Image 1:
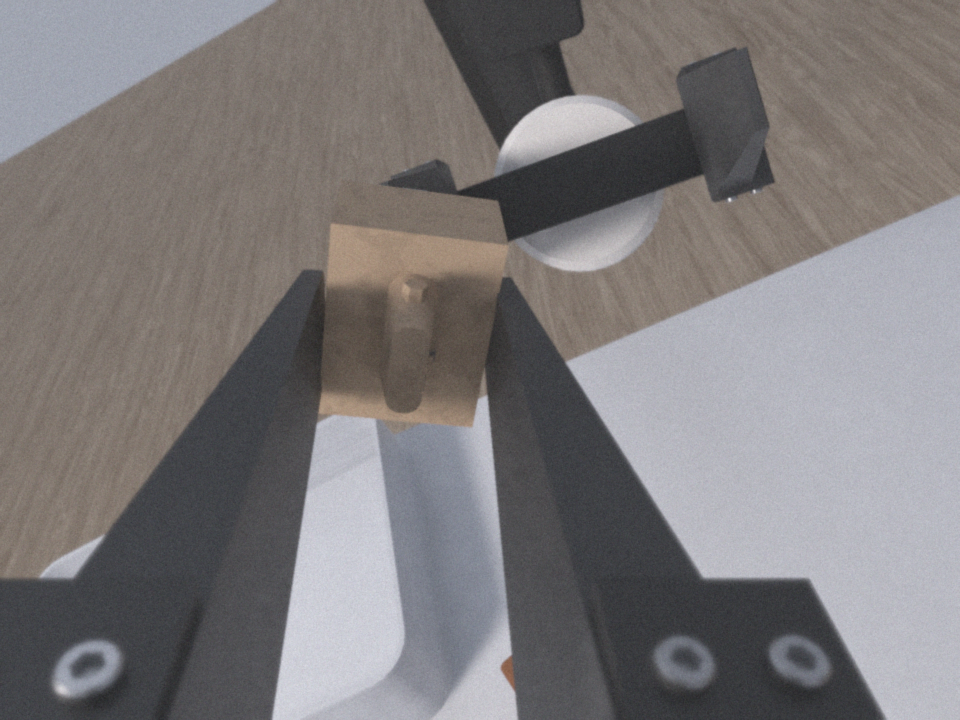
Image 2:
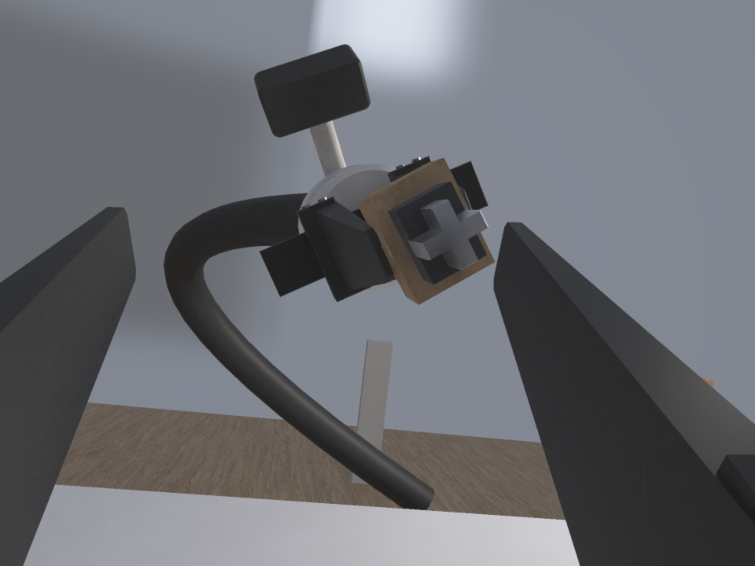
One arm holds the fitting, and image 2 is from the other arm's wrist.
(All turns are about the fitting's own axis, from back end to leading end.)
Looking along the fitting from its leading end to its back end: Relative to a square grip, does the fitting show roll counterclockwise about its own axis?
Yes
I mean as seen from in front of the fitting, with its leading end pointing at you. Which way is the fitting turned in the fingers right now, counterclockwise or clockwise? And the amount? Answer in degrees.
Counterclockwise, 5 degrees
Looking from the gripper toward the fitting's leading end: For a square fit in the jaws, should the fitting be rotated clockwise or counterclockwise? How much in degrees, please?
Counterclockwise, 5 degrees
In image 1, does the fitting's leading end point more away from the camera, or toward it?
Away
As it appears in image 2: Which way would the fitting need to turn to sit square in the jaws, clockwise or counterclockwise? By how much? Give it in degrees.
Clockwise, 5 degrees
